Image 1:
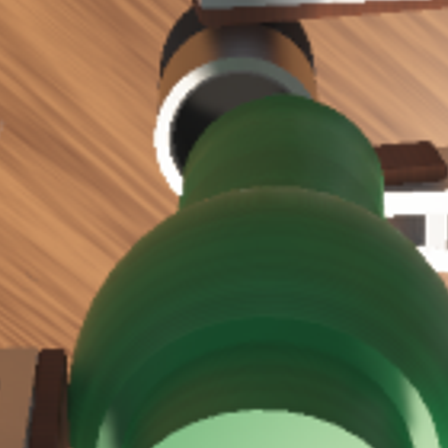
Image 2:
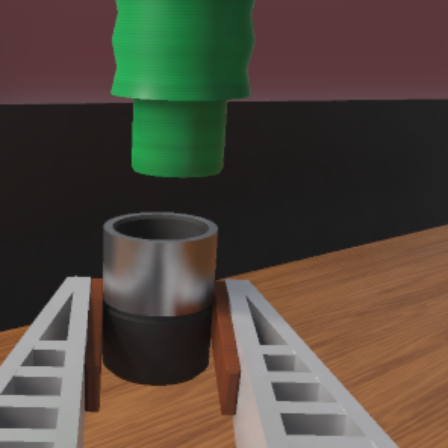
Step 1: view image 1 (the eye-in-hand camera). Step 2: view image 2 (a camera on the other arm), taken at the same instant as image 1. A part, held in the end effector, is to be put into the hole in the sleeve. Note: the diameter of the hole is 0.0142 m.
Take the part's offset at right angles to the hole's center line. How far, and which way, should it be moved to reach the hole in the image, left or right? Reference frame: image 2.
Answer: 2.1 mm left
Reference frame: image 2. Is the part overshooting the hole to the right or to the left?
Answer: right
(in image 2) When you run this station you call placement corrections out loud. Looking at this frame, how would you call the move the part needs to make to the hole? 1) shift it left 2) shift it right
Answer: 1
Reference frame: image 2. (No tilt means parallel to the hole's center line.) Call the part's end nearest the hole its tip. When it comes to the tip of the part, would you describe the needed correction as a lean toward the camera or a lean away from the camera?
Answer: Away
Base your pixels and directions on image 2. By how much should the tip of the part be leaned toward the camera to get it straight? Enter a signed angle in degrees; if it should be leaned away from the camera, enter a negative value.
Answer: -3°
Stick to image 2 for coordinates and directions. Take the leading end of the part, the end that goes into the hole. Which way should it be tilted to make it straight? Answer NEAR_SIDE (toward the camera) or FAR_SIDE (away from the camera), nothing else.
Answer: FAR_SIDE
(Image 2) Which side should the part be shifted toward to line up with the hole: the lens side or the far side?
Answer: the far side
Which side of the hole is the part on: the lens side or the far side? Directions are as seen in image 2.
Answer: the lens side
